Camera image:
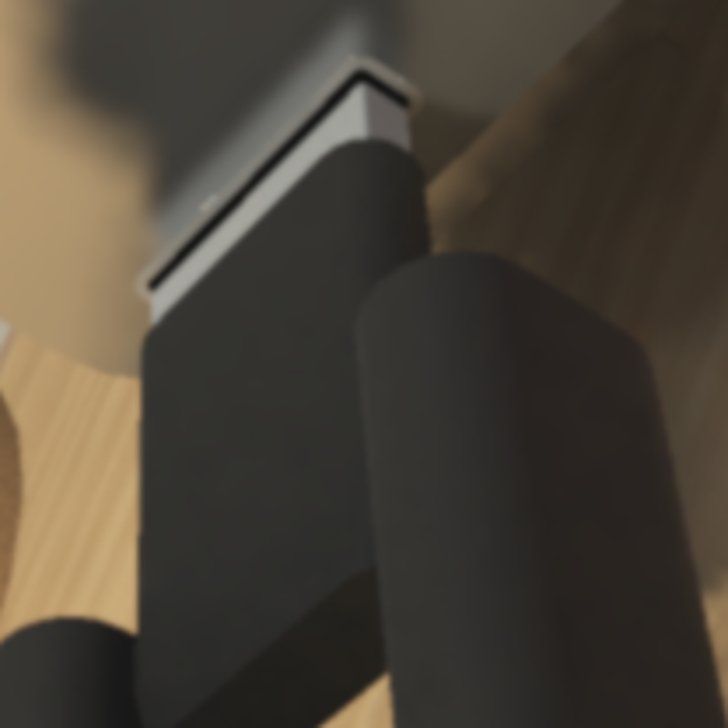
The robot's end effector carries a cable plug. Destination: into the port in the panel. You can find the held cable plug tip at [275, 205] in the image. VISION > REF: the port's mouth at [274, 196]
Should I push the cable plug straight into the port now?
Yes. It's lined up and straight, so guide it straight in.

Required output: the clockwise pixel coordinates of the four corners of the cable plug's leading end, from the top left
[362, 79], [408, 110], [196, 321], [150, 294]

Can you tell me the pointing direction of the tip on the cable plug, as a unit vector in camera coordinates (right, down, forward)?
[0.02, -0.71, 0.71]

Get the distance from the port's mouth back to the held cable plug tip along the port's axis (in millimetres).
1.1 mm

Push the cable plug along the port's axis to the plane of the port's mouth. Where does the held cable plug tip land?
[275, 195]

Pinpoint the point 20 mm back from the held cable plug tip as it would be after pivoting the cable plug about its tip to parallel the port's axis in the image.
[282, 391]

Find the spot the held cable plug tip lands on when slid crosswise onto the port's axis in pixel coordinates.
[274, 205]
